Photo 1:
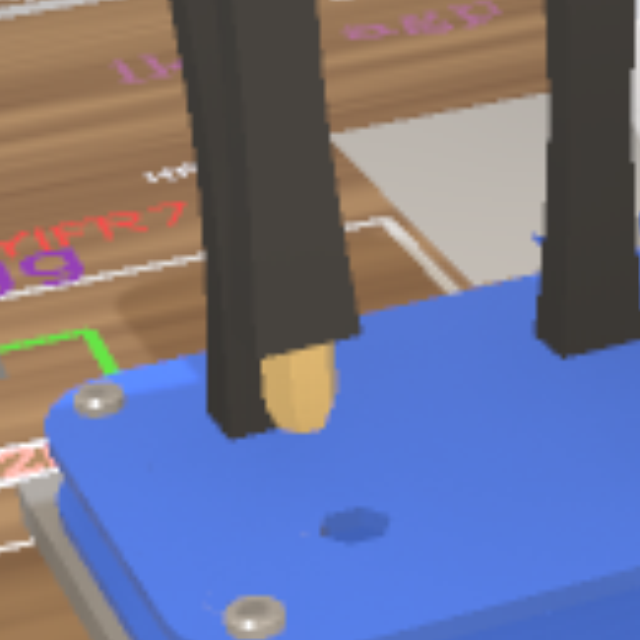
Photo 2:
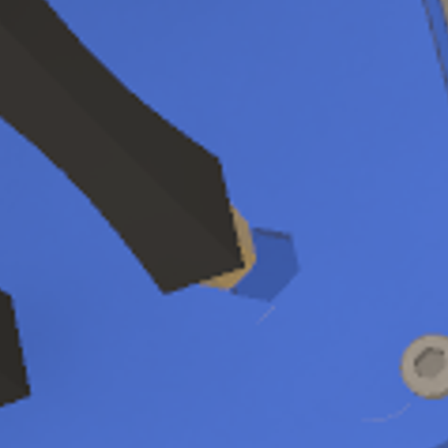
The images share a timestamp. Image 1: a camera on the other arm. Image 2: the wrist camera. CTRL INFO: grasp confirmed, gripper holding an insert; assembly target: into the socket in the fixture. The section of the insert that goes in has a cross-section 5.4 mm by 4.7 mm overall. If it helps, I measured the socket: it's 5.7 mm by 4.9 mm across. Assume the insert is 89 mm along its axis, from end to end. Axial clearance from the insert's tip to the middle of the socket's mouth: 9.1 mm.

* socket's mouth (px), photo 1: (355, 525)
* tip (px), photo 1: (303, 422)
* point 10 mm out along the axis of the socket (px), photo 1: (345, 399)
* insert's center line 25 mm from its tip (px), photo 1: (270, 58)
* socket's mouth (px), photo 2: (261, 264)
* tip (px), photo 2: (227, 261)
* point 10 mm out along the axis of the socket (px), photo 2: (211, 212)
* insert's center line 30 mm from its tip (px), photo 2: (47, 83)
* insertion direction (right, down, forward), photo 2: [0.25, 0.36, 0.90]
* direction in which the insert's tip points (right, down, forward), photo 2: [0.26, 0.36, 0.90]
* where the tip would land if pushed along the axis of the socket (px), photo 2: (272, 307)
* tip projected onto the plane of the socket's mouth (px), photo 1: (313, 536)
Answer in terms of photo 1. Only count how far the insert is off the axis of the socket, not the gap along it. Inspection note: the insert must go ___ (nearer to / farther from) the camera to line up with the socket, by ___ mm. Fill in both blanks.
Farther from, 1.1 mm
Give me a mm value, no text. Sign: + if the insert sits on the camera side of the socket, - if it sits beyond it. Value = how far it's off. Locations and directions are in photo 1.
1.1
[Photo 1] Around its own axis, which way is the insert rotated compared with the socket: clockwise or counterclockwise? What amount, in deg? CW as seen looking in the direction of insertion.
0 degrees
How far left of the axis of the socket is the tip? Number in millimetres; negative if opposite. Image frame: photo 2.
-0.9
